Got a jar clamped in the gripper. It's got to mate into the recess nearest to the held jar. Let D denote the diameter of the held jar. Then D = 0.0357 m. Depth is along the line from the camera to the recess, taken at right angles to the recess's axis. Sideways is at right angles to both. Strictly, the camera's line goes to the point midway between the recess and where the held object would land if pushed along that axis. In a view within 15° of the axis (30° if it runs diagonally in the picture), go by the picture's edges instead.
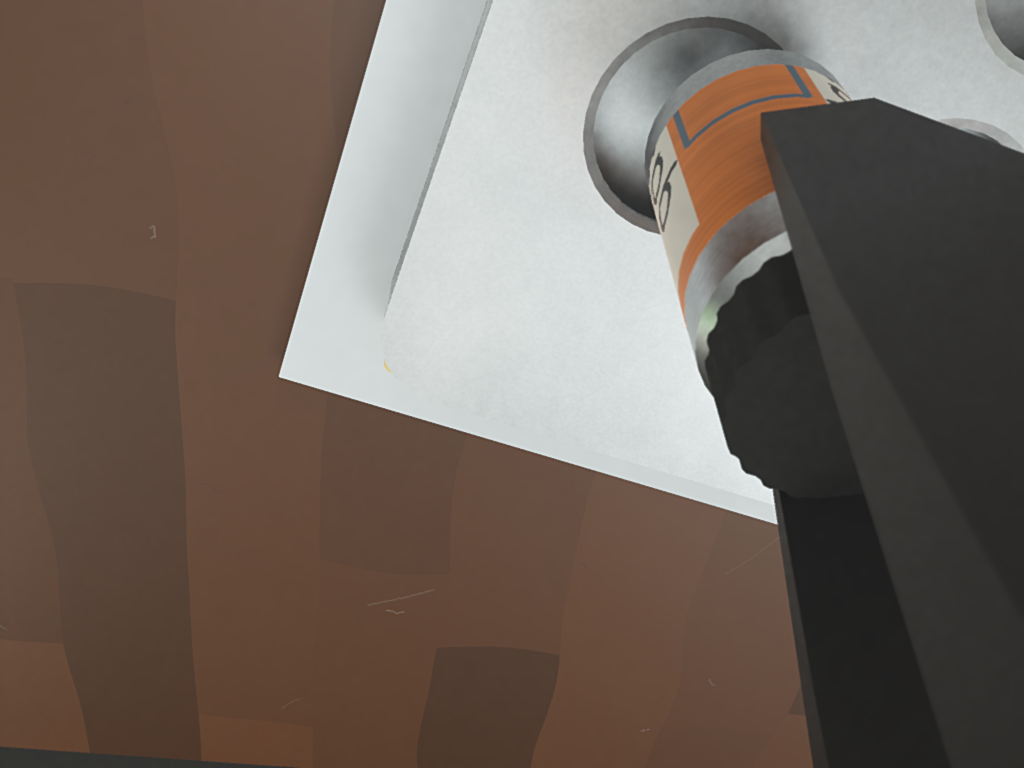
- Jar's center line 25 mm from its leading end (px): x=780, y=220
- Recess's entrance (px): x=694, y=133

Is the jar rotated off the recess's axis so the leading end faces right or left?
Right
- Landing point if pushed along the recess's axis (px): x=732, y=126

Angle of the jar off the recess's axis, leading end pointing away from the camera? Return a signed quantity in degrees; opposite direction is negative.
-7

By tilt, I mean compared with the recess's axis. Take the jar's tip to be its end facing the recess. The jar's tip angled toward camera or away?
toward

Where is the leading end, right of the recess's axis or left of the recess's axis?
Right

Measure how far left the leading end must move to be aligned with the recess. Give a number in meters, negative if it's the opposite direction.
0.006
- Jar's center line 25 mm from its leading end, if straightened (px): x=781, y=201
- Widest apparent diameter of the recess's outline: 211 px
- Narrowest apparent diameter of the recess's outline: 188 px
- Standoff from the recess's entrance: 0.011 m
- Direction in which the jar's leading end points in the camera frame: [-0.02, -0.65, 0.76]
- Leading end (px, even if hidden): x=745, y=146
